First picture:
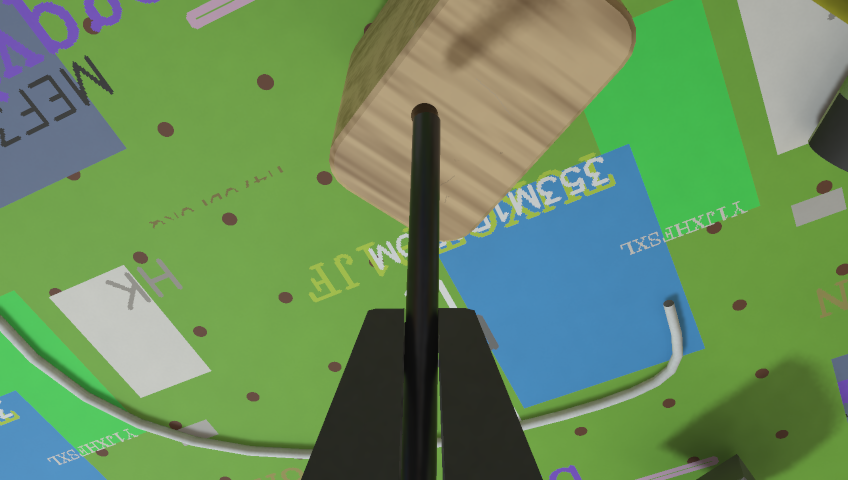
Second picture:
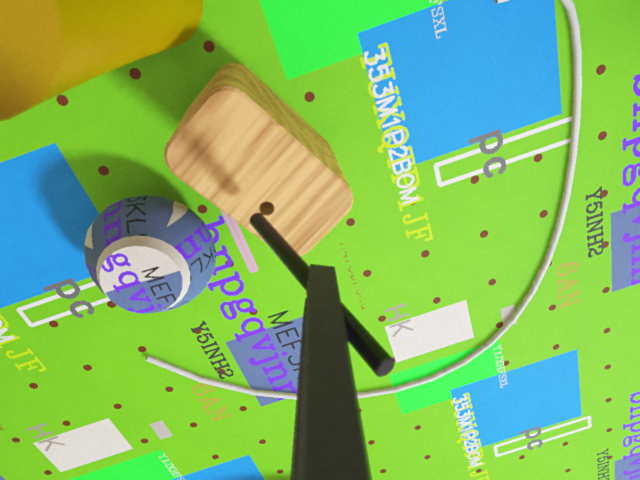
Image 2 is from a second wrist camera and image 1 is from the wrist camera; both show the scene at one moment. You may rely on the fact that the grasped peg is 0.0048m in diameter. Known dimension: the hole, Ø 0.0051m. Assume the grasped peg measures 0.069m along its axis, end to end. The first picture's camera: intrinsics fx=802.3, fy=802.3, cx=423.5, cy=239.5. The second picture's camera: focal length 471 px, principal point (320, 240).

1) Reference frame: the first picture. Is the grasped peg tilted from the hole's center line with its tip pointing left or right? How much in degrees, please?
1.1° right
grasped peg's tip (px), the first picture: (426, 120)
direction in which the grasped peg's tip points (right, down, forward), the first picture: [0.02, -0.82, 0.57]
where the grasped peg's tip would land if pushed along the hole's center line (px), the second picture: (256, 206)
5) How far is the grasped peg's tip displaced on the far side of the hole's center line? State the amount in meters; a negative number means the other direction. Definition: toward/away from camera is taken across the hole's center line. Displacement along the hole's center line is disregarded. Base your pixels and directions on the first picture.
-0.0034
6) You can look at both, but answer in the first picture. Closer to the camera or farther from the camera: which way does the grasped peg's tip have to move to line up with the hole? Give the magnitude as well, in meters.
0.0034 m farther
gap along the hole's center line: 0.0095 m
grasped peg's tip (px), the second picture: (256, 219)
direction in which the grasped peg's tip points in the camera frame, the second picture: [-0.48, -0.47, 0.74]
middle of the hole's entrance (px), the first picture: (424, 115)
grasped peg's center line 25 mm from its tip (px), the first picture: (423, 239)
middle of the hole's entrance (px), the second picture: (266, 208)
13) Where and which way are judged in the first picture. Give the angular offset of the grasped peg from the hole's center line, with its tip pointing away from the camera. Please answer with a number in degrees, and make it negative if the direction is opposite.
-22.4
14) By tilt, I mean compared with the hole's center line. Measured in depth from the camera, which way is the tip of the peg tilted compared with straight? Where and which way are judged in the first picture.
Toward the camera
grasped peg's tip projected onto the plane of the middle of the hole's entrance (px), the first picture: (426, 98)
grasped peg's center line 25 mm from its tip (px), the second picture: (291, 259)
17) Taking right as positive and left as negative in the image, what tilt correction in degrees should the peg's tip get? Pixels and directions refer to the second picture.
22.2°
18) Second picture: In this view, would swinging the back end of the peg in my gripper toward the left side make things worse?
No
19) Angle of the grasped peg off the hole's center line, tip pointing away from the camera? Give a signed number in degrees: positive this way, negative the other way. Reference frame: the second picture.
-3.2
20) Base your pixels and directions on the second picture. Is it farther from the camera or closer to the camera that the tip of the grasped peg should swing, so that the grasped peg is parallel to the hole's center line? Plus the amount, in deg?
3.2° farther
